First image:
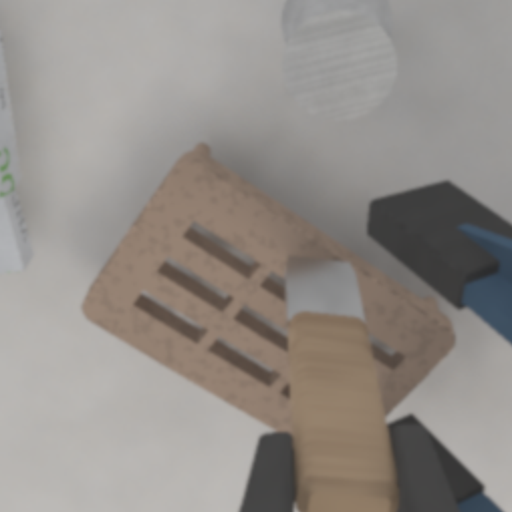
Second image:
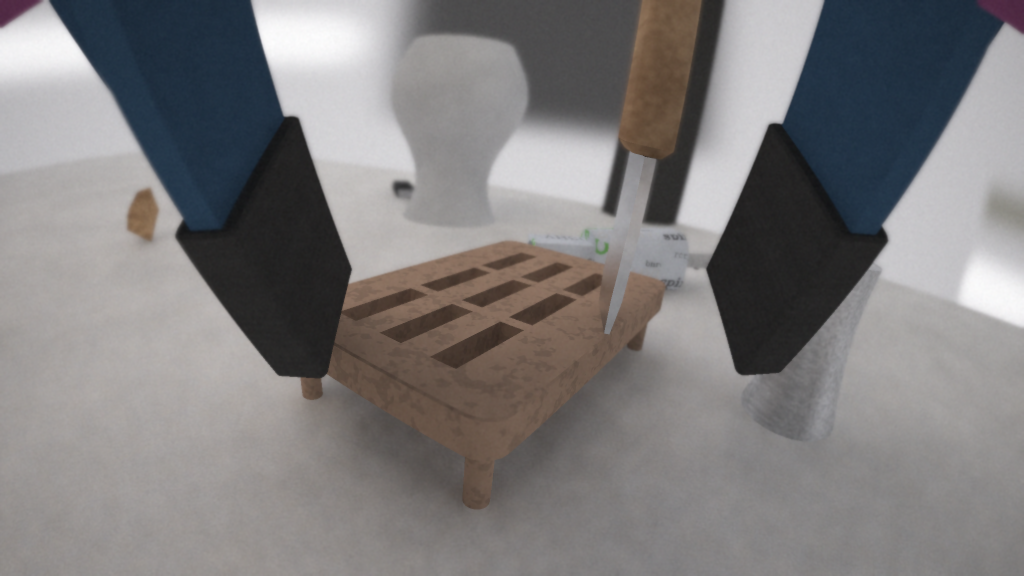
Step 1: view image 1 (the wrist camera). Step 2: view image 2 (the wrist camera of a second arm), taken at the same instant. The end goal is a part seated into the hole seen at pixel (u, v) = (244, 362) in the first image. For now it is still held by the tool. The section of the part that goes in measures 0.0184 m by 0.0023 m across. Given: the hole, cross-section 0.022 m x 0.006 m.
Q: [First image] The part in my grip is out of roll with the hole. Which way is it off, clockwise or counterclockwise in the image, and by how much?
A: Counterclockwise, by 28°.
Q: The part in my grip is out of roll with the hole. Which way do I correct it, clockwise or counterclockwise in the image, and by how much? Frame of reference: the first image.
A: Clockwise, by 28°.
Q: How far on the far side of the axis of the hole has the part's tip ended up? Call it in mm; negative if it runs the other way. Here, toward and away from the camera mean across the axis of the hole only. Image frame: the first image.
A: -35.7
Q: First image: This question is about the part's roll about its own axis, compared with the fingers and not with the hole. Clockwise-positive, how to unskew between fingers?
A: -12°
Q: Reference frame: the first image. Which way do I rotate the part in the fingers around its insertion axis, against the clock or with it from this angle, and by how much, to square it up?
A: Against the clock, 12°
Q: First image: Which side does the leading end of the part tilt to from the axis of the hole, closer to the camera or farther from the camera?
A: Farther
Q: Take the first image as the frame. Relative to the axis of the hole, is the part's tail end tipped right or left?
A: Right
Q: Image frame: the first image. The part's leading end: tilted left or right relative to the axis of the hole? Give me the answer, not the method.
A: Left
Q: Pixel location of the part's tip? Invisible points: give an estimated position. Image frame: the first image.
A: (318, 260)
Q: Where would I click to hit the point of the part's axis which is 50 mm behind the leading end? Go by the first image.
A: (330, 356)
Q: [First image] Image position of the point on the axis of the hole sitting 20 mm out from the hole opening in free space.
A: (239, 403)
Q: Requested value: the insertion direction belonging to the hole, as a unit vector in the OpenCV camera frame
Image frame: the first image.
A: [-0.03, -0.50, 0.86]
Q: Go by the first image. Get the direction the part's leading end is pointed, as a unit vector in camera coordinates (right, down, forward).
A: [-0.09, -0.46, 0.88]
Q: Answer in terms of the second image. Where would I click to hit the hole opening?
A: (457, 278)
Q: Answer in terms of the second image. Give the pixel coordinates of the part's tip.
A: (603, 317)
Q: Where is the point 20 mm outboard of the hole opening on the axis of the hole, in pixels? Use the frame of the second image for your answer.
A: (463, 203)
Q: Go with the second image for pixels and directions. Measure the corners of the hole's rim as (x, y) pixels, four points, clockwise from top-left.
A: (420, 285), (474, 267), (491, 272), (438, 291)
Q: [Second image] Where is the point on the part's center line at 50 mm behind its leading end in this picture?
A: (654, 93)
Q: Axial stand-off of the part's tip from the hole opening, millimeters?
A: 1.0 mm
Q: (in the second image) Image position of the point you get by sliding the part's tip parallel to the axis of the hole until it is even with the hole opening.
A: (602, 321)
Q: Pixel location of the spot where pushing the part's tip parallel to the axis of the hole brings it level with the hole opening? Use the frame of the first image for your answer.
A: (318, 259)
